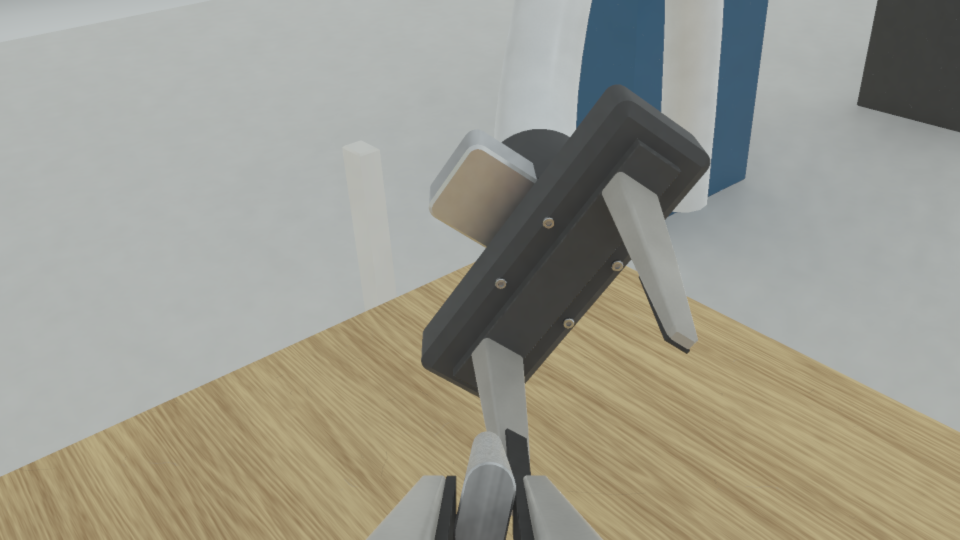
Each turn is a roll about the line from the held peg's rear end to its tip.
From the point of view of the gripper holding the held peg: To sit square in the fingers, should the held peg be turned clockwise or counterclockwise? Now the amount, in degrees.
counterclockwise, 13°
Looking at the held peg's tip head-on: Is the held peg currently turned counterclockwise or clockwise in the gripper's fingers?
counterclockwise
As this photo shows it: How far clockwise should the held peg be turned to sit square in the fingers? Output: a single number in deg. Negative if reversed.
-13
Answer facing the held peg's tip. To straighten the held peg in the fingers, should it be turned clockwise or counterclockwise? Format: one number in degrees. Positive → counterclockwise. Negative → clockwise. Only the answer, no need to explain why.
-13
